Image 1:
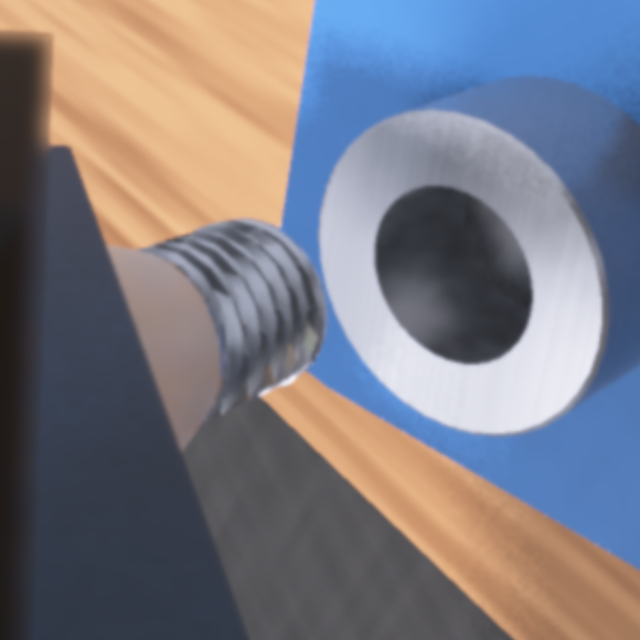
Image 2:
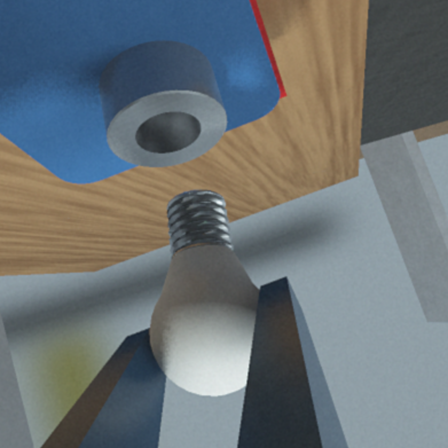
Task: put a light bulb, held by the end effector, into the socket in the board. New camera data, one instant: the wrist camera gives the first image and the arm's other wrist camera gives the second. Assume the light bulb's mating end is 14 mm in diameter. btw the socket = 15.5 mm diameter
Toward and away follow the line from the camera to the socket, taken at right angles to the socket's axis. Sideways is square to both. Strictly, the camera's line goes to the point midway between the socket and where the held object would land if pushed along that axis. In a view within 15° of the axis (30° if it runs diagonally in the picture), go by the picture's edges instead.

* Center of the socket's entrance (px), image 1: [450, 275]
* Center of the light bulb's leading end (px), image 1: [259, 299]
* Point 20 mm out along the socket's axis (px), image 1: [298, 349]
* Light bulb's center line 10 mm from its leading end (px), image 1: [180, 330]
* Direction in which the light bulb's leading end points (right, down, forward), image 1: [0.70, -0.12, 0.71]
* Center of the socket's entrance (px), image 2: [168, 133]
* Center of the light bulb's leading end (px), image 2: [195, 203]
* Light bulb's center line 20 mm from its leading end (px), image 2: [206, 285]
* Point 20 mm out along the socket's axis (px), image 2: [185, 207]
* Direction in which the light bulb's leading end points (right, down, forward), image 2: [-0.14, -0.87, 0.47]
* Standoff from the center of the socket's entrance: 16 mm
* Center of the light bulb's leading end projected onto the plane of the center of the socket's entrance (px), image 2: [182, 147]
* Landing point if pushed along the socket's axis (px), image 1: [379, 246]
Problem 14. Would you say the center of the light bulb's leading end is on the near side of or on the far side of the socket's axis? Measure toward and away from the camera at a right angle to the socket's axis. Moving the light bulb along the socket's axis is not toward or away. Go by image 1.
Far side
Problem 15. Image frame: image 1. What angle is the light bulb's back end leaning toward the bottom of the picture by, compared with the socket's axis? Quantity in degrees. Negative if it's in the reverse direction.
-1
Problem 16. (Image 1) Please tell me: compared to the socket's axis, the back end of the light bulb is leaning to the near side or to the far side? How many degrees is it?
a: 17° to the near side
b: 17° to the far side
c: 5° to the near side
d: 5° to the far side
c
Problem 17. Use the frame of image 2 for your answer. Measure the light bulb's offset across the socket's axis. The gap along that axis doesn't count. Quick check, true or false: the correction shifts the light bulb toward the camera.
True
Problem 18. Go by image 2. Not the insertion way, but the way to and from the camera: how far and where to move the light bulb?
7 mm closer to the camera
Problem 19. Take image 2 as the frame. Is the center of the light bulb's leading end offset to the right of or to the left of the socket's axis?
Right
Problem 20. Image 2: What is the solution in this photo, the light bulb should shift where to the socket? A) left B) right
A
